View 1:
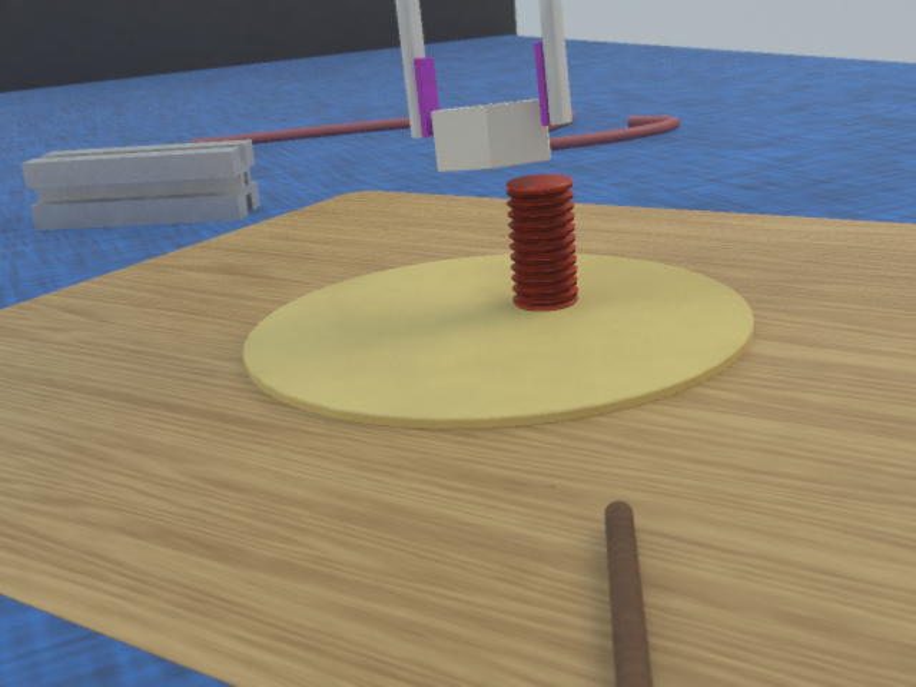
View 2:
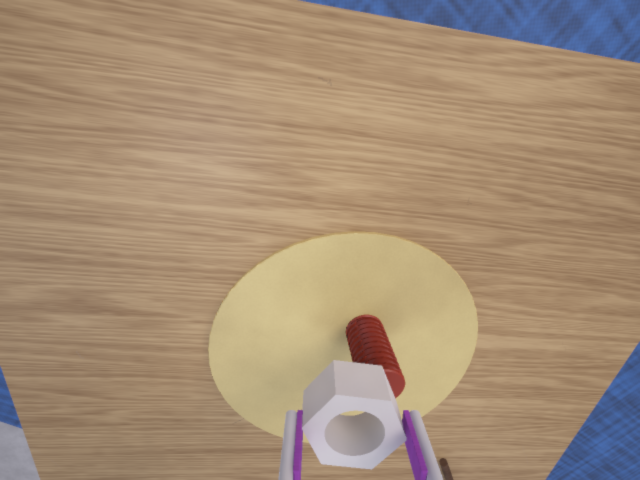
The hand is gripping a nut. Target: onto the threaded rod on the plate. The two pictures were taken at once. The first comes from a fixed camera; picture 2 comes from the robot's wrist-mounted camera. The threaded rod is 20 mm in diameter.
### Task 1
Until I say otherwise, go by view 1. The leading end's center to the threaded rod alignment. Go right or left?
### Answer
right

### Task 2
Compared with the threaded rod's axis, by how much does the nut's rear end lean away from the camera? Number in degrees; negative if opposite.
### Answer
+7

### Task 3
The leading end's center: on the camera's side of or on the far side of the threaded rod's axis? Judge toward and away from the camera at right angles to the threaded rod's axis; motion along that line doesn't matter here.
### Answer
far side

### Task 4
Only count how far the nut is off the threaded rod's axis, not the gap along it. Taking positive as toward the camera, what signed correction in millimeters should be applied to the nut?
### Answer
+8 mm

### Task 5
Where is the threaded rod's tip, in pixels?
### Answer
(539, 180)

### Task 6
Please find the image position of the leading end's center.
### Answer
(495, 163)

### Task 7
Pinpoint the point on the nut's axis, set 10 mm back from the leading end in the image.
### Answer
(492, 129)

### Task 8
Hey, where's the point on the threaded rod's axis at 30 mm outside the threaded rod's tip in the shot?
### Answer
(533, 73)

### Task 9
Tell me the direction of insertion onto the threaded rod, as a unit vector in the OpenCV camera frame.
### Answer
[0.08, 0.94, 0.32]

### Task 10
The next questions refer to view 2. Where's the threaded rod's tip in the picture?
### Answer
(382, 387)

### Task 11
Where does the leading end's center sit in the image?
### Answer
(350, 395)

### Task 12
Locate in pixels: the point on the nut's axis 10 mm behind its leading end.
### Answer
(352, 416)

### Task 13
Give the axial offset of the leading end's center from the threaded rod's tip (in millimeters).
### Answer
4

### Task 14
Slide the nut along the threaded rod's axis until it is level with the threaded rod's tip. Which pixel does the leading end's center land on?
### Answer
(348, 386)

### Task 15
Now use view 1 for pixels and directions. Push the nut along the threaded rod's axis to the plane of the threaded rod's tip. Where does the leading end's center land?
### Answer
(496, 178)
